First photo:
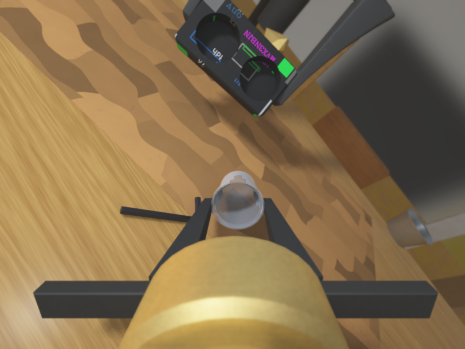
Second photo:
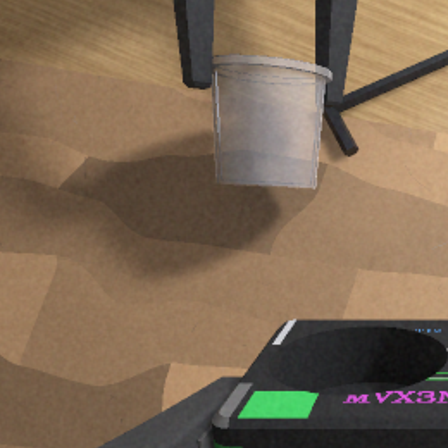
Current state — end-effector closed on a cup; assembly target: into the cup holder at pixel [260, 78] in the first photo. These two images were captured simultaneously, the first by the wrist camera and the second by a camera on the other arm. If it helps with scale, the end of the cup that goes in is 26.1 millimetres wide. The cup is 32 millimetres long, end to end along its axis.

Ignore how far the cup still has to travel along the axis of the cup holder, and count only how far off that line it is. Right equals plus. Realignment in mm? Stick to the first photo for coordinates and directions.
20.7 mm

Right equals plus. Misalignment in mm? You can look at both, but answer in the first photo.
-20.7 mm

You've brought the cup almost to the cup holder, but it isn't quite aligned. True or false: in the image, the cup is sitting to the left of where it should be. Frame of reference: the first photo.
True

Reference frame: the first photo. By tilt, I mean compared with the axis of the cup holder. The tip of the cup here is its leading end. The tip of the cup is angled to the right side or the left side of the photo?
It is angled to the right side.

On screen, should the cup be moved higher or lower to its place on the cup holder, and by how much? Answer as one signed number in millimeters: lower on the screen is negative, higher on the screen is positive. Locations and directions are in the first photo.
+81.1 mm

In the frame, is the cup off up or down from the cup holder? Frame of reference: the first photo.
down

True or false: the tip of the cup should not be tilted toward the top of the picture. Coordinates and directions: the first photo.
True
